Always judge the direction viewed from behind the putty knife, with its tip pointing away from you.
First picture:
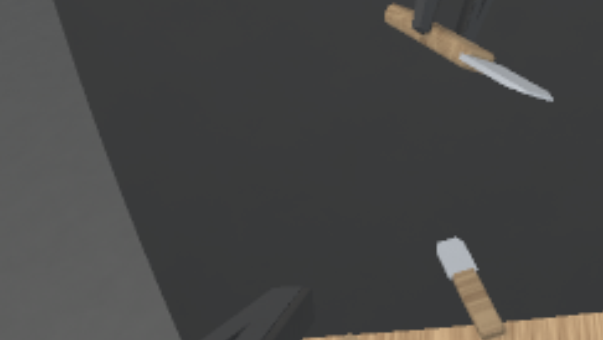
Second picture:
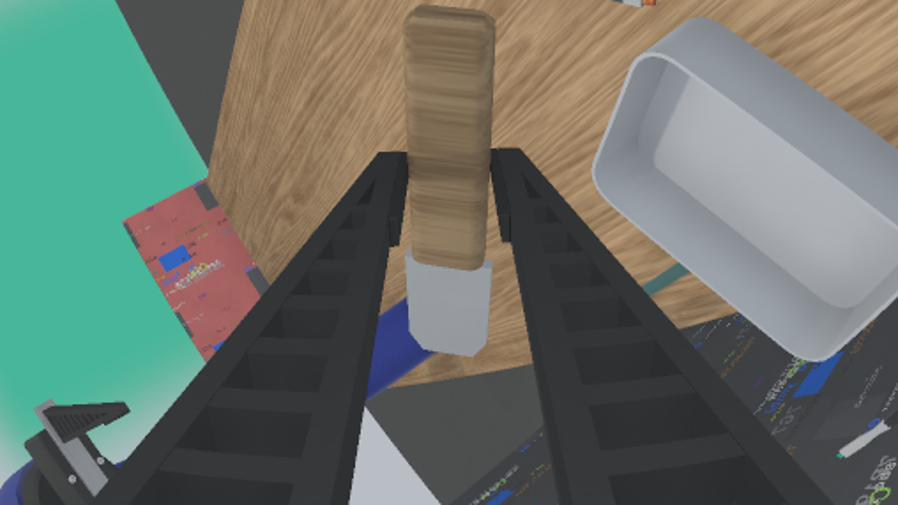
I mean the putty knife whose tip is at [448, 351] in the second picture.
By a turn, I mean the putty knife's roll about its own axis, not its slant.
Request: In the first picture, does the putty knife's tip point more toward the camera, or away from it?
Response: Toward
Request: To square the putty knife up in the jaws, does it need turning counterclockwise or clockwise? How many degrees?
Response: Counterclockwise, 12°
